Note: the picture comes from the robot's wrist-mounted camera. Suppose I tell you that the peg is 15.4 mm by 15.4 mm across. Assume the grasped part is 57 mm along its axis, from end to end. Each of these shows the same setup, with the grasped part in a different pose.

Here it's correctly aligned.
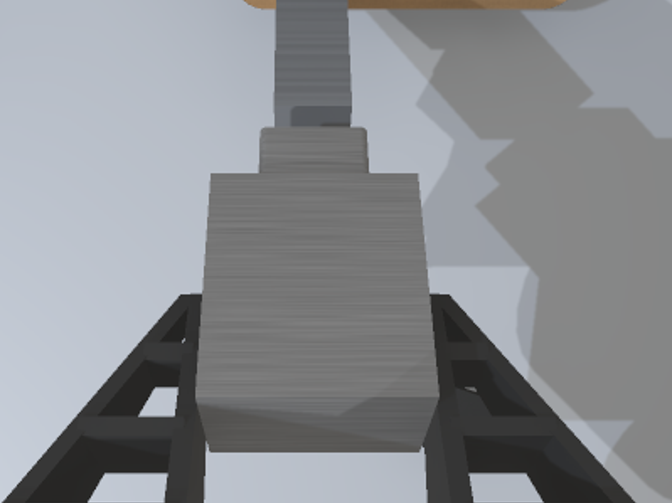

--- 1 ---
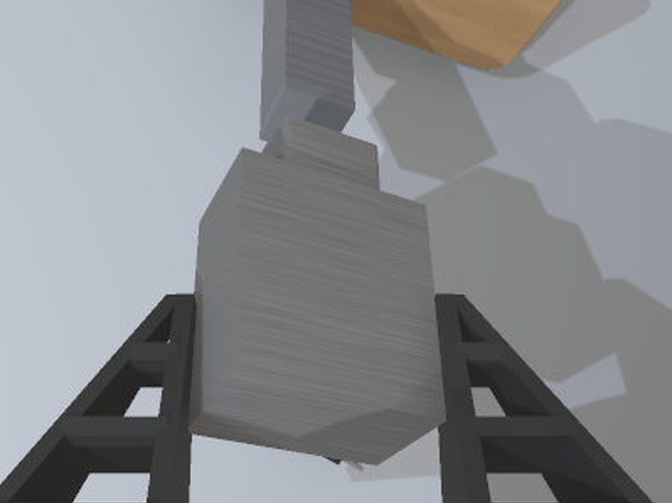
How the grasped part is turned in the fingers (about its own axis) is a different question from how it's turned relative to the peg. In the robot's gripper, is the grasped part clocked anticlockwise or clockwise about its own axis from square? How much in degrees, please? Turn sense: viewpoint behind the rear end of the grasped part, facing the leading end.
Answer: 25 degrees clockwise
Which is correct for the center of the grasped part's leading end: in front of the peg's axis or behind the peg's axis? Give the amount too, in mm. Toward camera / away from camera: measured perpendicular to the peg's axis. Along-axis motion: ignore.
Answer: 2.0 mm in front
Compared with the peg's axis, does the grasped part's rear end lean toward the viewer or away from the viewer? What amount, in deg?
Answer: 0 degrees
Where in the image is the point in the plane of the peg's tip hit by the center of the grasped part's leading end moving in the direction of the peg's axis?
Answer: [310, 117]

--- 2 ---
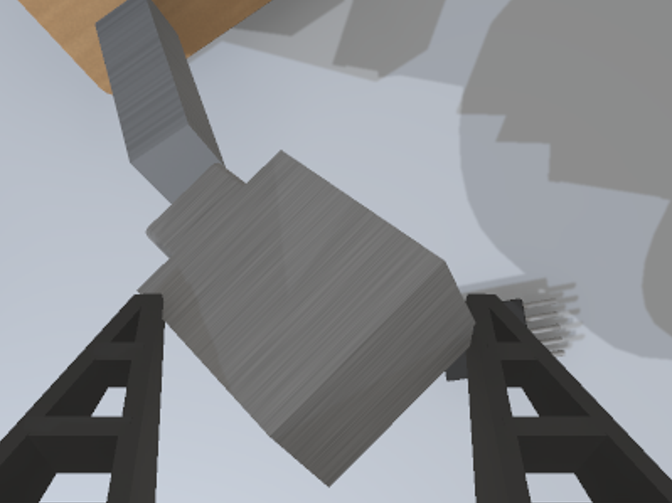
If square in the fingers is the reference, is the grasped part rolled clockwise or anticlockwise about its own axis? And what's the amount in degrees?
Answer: 30 degrees anticlockwise
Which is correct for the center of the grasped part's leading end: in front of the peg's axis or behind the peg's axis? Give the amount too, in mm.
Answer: 0.1 mm in front
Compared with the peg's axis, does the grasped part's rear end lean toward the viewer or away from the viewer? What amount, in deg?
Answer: 8 degrees toward
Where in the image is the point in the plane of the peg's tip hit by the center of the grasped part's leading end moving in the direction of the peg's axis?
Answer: [186, 163]

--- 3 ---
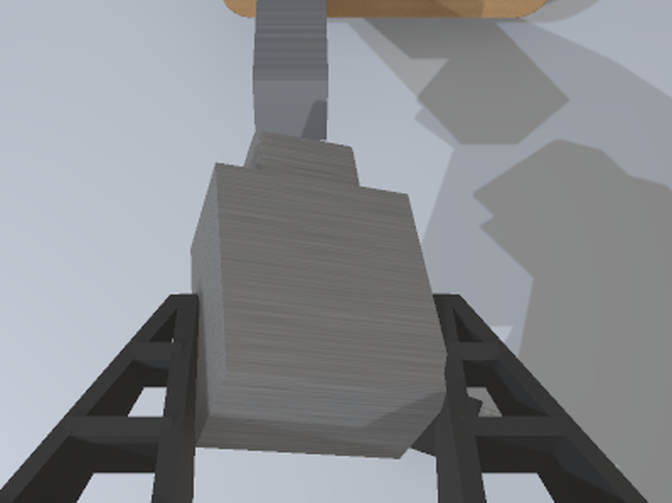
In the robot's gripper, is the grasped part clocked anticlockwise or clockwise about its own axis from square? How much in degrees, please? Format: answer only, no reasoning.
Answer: 17 degrees clockwise
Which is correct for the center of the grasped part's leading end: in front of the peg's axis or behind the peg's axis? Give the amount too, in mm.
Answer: 4.3 mm behind
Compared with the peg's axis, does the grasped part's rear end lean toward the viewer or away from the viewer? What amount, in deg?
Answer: 0 degrees
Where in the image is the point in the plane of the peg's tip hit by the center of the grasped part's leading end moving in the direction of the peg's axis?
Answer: [291, 127]

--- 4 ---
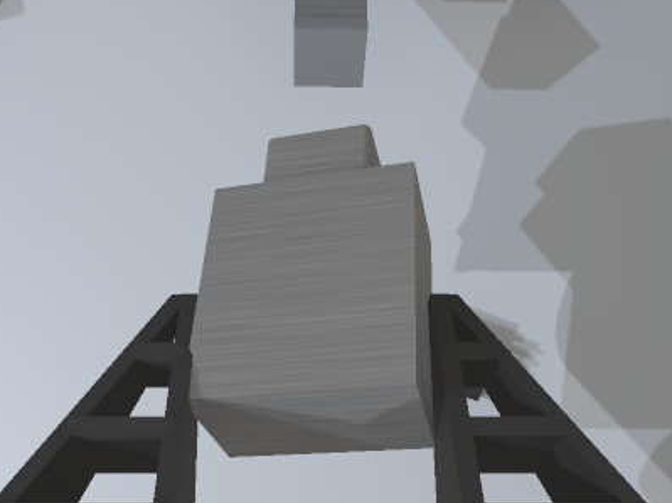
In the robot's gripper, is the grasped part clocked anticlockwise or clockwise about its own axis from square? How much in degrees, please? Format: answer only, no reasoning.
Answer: 15 degrees anticlockwise
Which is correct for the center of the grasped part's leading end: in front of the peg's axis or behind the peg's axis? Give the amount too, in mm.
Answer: 2.7 mm behind
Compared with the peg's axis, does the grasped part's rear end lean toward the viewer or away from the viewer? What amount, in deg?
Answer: 1 degree toward
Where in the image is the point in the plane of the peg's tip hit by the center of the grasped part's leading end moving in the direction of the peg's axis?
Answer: [330, 69]

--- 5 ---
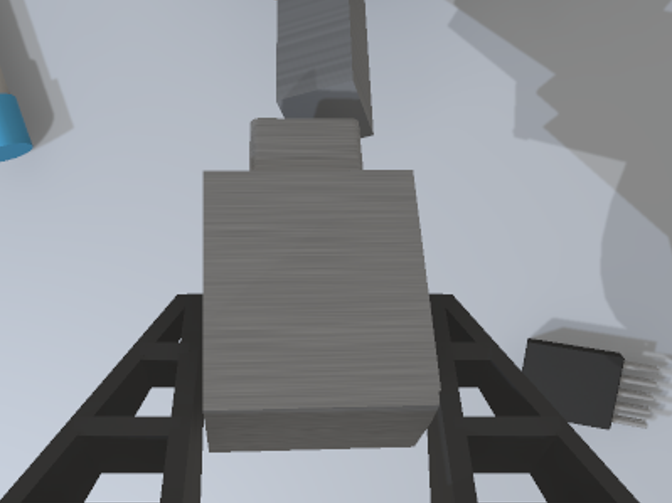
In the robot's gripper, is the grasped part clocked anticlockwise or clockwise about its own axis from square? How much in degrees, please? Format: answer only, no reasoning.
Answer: 4 degrees clockwise
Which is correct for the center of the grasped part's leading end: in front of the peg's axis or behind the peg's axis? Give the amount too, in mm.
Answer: 2.3 mm behind
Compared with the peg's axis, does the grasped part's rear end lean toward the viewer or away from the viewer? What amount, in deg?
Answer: 5 degrees away
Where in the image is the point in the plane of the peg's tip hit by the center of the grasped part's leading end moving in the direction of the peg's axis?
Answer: [301, 127]

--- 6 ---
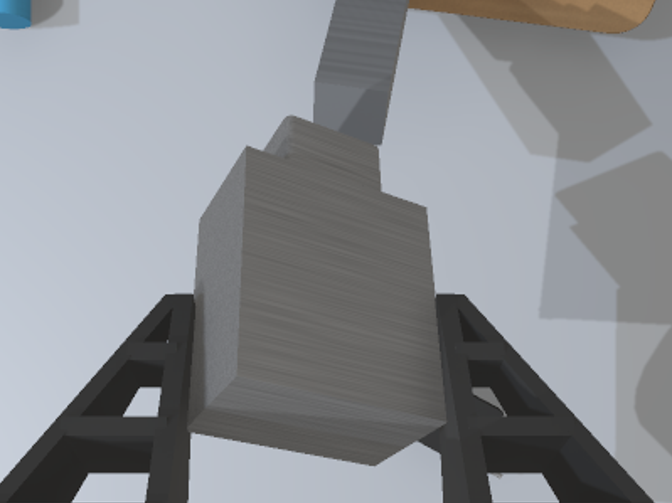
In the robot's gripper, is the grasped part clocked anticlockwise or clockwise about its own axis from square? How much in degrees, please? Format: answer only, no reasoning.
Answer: 27 degrees clockwise
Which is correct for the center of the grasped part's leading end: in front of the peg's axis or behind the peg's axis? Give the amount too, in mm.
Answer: 2.1 mm in front
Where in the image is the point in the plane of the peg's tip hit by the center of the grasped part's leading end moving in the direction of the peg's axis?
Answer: [326, 101]

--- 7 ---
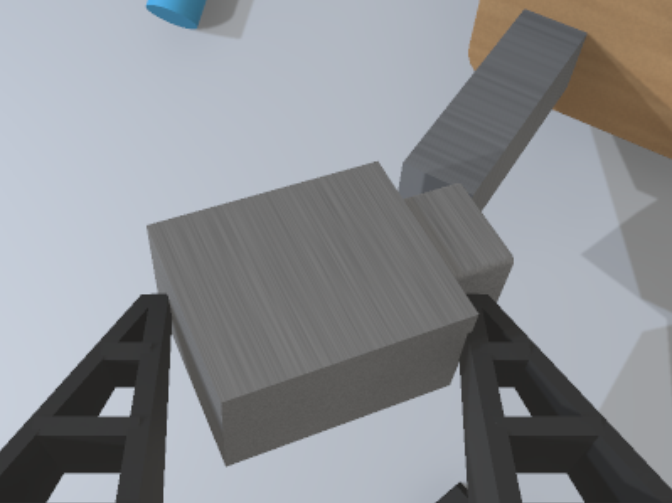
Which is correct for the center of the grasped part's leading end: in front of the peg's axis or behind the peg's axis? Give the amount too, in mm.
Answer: 6.0 mm in front
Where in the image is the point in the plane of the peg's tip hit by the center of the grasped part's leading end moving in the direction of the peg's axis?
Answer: [494, 223]
